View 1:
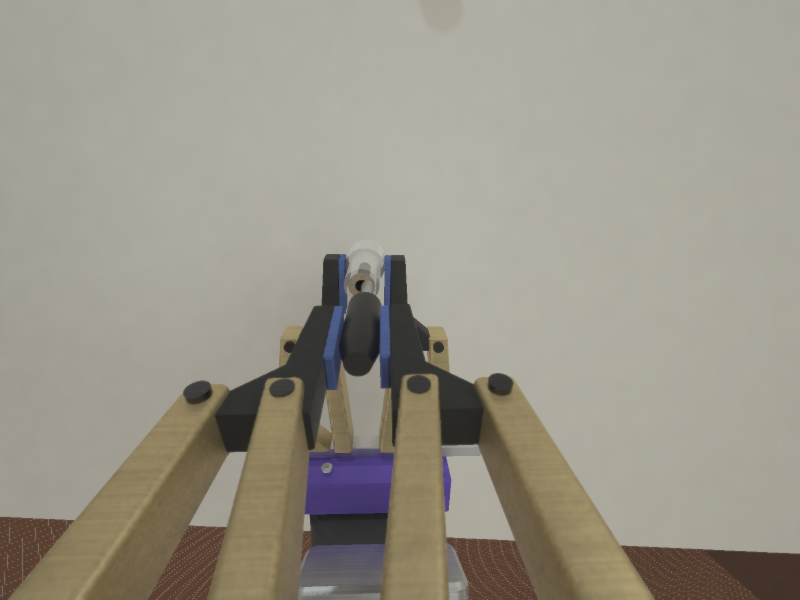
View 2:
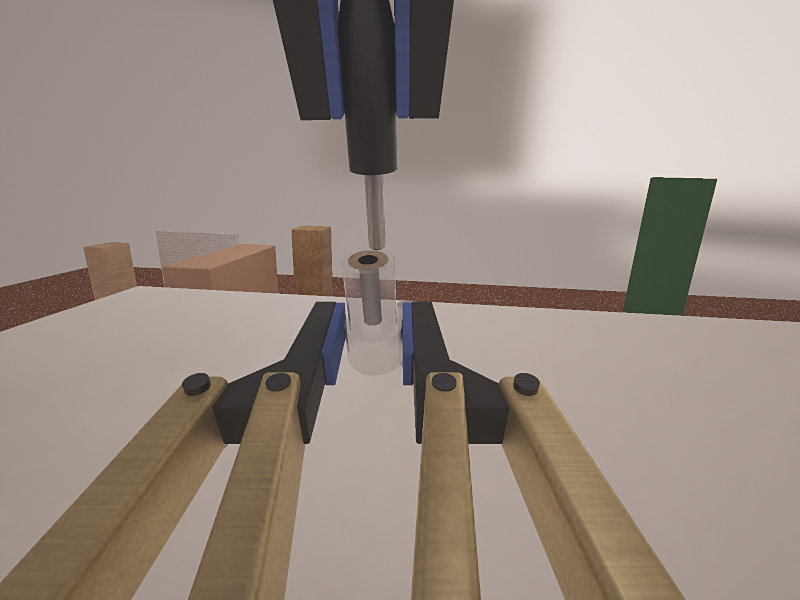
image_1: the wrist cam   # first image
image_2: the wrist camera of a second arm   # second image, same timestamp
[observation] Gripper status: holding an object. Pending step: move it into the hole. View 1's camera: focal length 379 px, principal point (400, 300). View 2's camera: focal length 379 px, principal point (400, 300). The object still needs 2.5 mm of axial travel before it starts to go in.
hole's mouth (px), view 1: (361, 285)
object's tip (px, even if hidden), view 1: (367, 285)
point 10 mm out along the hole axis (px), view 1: (359, 298)
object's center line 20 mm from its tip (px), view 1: (364, 309)
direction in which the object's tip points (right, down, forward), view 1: [-0.03, -0.40, 0.92]
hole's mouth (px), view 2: (368, 259)
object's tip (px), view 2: (377, 247)
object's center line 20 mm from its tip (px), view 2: (372, 158)
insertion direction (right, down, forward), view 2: [0.02, 0.82, 0.58]
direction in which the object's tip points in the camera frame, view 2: [0.01, 0.84, 0.55]
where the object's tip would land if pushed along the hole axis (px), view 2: (377, 257)
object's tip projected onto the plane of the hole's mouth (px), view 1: (368, 282)
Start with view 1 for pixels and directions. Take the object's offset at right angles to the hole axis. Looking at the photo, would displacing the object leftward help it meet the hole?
Yes
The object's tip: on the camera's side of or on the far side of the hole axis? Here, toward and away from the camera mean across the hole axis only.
camera's side
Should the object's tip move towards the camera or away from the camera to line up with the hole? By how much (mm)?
1.6 mm away
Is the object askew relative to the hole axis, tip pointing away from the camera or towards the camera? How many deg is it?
2.0 degrees away
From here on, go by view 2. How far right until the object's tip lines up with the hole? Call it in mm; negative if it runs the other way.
-2.4
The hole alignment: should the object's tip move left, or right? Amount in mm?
2.4 mm left
